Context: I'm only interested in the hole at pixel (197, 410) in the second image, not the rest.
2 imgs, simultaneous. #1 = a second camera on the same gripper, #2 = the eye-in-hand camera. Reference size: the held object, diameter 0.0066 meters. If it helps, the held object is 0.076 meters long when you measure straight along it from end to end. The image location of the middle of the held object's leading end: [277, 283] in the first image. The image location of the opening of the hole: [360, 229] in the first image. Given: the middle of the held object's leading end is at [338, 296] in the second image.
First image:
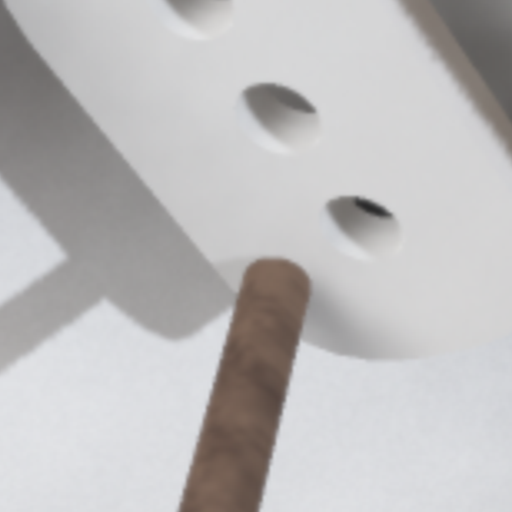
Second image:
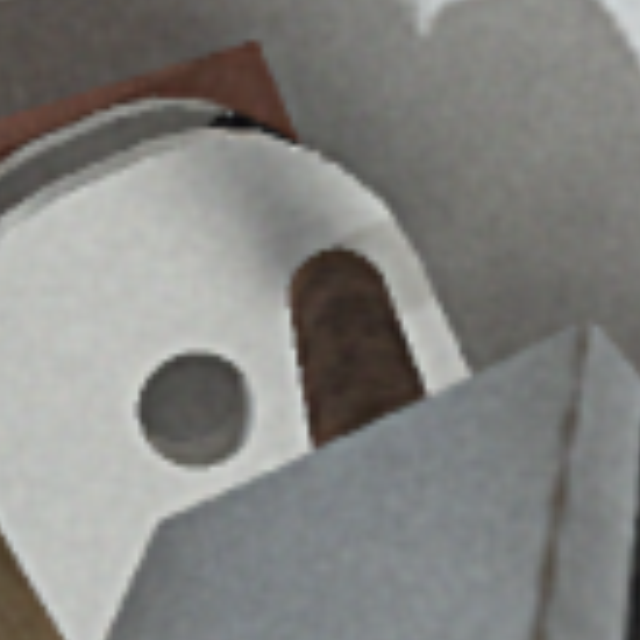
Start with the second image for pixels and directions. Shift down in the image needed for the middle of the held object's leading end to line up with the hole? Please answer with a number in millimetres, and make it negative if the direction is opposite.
7.2
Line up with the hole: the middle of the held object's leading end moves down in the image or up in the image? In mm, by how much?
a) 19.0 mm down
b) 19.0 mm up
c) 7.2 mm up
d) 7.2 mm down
d
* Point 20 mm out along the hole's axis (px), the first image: [283, 394]
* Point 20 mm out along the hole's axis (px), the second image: [269, 517]
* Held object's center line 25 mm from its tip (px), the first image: [227, 478]
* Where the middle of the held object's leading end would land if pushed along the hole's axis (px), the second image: [334, 293]
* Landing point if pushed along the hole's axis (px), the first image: [280, 277]
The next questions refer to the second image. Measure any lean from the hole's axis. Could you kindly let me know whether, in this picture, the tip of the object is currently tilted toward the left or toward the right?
The tip is tilted toward the right.
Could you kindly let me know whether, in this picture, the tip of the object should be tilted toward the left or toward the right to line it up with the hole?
The tip should be tilted toward the left.
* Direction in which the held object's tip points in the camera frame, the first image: [0.24, -0.68, 0.69]
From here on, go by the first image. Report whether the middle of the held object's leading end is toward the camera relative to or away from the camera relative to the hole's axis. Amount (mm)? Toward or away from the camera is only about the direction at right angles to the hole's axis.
Away, 11.0 mm
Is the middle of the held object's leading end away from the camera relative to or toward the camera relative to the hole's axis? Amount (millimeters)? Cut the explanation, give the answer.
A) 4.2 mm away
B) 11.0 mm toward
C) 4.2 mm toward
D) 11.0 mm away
D
